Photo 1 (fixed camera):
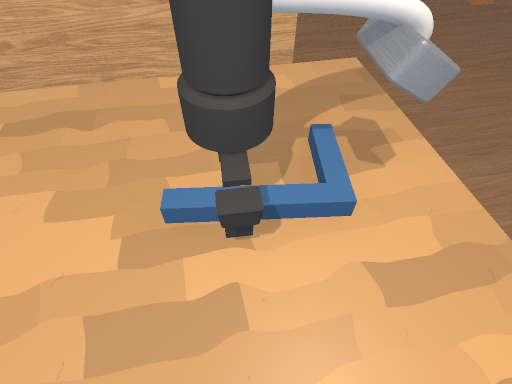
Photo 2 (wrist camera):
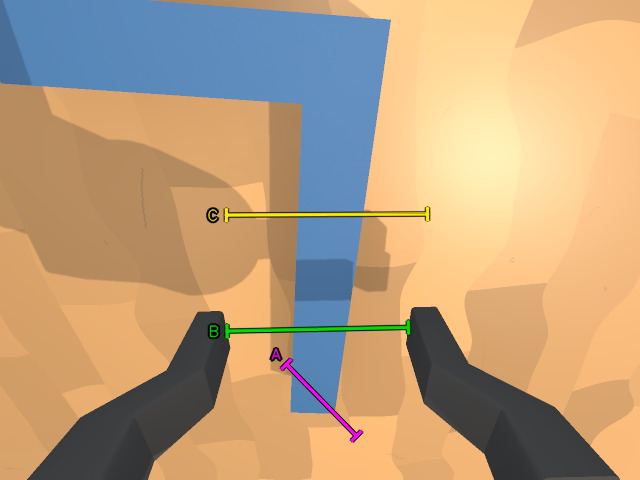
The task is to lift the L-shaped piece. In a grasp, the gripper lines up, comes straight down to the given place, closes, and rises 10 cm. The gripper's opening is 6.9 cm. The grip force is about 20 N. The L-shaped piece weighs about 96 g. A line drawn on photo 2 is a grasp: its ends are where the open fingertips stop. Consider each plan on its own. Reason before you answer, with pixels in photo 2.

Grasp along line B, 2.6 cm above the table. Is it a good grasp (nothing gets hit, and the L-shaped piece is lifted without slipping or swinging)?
Open fingertips: (227, 331) and (408, 327)
Way in: clear.
Between the pads: nothing. They close 0.5 cm short of it.
Answer: No.

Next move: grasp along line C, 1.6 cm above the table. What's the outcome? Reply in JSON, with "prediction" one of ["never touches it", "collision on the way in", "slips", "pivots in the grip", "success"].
Open fingertips: (226, 215) and (427, 214)
Way in: clear.
The fingers overlap it by 0.5 cm from their tips.
Width at the pads: 2.1 cm
Once gripped, the pads press on it head-on.
Weight: about 96 g
Center of mass: (281, 204), 1.7 cm horizontally from the middle of where it's gripped
The pads can hold that.
Answer: {"prediction": "success"}
